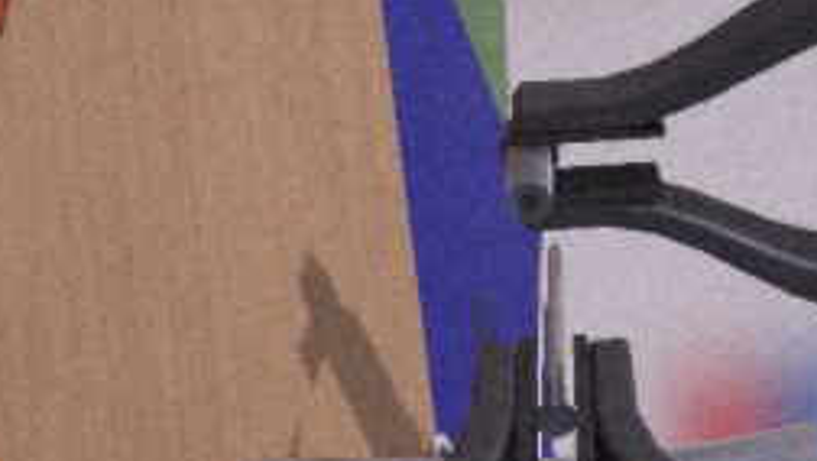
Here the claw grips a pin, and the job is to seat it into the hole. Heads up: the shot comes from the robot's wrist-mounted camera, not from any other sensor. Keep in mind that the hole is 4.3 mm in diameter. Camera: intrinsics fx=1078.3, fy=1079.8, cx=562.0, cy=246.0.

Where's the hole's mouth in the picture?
(528, 203)
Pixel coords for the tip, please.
(554, 240)
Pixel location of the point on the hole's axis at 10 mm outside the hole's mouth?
(527, 232)
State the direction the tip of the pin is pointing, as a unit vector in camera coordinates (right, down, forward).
[-0.01, -0.52, 0.85]
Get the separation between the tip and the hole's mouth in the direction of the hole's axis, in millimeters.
10.5 mm
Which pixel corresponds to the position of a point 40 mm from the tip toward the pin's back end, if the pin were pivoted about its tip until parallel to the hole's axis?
(556, 389)
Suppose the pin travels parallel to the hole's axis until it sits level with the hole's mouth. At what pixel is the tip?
(554, 209)
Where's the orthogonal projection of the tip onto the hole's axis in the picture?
(527, 234)
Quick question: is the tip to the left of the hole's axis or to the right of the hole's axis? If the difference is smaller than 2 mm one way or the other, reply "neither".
Right
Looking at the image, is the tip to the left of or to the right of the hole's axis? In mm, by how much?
Right, 4.8 mm
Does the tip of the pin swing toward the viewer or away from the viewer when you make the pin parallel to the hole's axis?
Toward
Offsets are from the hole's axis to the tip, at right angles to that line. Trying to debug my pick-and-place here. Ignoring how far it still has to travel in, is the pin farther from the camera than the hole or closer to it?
Farther
